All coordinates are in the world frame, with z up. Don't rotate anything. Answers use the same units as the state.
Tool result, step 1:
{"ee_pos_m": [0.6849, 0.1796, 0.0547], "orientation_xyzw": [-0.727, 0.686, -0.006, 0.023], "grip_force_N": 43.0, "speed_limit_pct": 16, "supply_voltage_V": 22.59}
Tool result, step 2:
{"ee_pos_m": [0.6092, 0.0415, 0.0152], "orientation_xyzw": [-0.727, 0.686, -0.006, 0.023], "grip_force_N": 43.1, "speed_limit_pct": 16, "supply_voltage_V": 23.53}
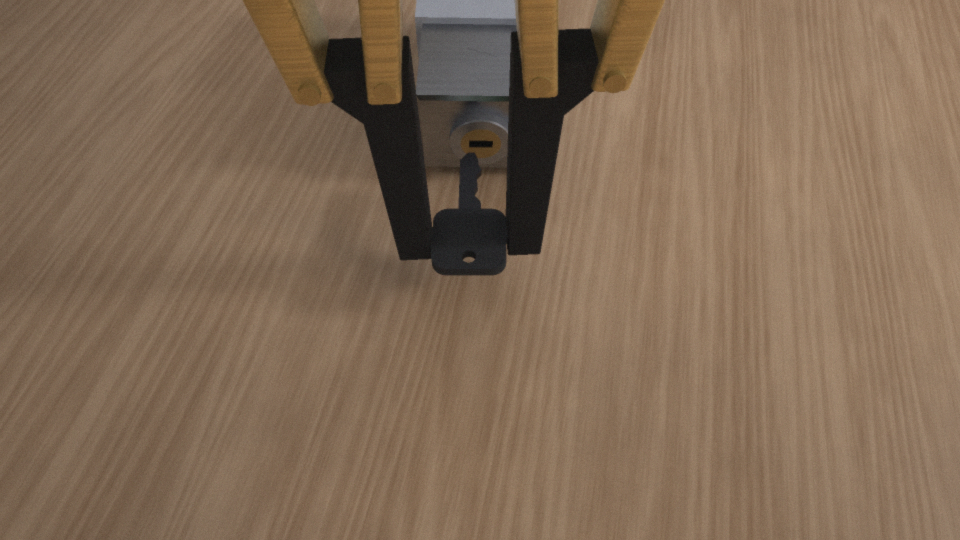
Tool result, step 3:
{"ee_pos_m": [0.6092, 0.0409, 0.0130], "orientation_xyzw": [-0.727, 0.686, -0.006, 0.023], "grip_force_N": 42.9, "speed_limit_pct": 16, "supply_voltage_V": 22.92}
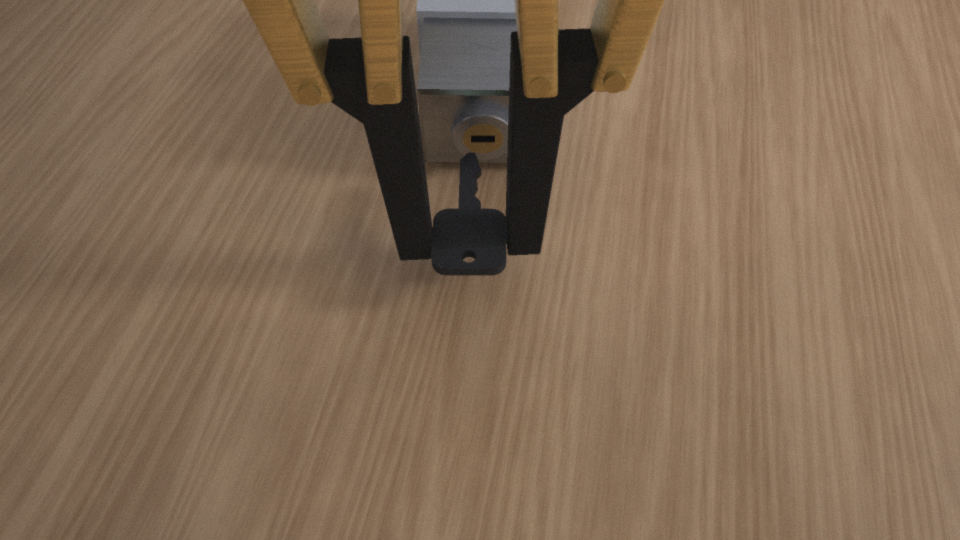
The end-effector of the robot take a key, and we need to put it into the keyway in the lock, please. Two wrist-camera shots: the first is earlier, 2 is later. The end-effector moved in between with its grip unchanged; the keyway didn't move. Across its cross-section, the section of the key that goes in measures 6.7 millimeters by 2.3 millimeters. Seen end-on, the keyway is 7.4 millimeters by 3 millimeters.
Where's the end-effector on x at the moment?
0.6092 m
